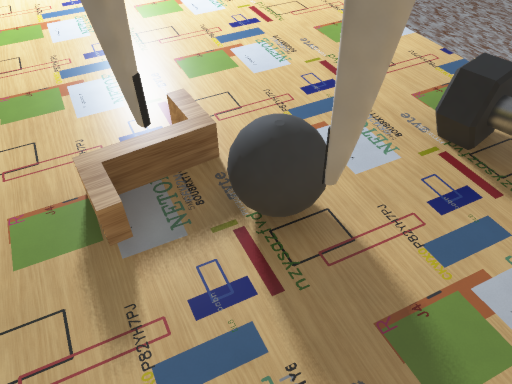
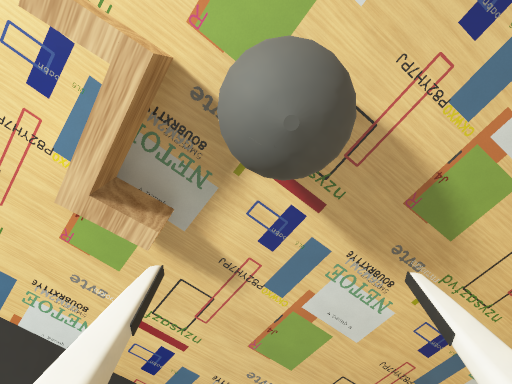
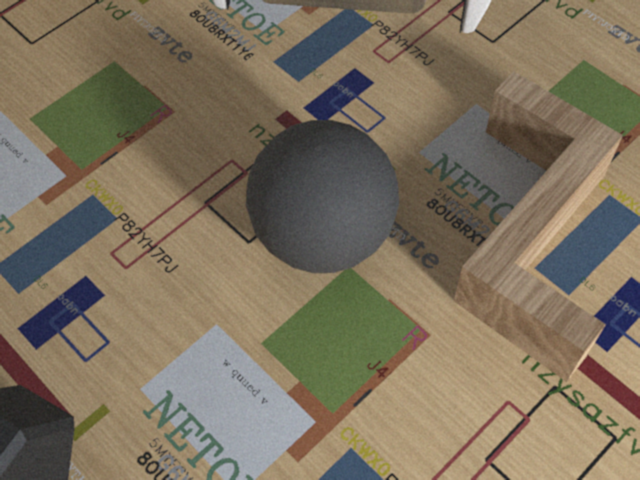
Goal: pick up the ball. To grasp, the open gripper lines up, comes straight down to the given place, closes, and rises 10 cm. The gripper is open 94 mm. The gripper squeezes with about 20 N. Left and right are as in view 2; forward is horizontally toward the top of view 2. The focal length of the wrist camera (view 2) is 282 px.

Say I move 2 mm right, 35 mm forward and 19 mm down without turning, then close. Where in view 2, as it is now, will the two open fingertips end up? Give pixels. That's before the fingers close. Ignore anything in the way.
[173, 170] and [405, 175]

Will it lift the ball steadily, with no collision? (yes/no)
no

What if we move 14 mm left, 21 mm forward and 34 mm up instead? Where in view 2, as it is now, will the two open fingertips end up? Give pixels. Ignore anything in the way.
[56, 284] and [430, 294]

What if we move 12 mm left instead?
[133, 269] and [374, 275]
